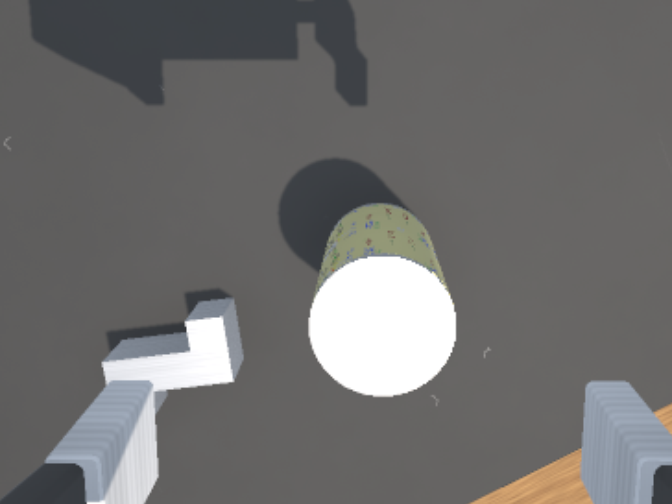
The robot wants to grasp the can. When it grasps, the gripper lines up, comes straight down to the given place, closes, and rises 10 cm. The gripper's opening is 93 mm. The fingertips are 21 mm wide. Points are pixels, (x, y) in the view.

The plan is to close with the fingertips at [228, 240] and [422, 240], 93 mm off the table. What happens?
A finger hits the can on the way in.
